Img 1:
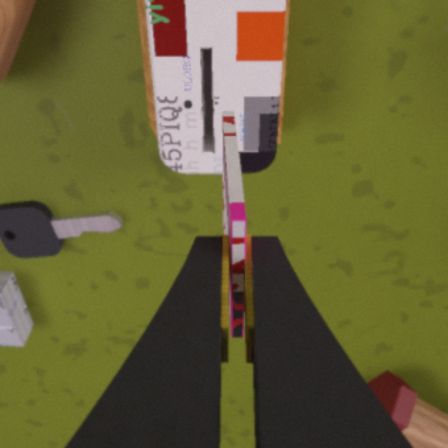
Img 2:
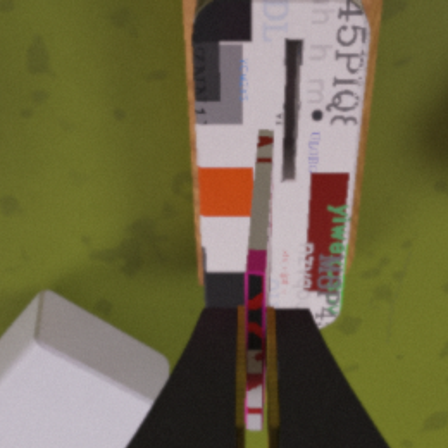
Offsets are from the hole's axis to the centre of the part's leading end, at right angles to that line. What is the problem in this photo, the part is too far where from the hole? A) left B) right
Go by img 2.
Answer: A
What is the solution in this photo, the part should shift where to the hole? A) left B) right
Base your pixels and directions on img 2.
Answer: B
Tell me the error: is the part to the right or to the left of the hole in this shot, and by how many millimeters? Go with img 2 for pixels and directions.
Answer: To the left, 4.8 millimeters
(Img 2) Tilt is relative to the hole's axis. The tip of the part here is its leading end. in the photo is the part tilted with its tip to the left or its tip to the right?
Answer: right
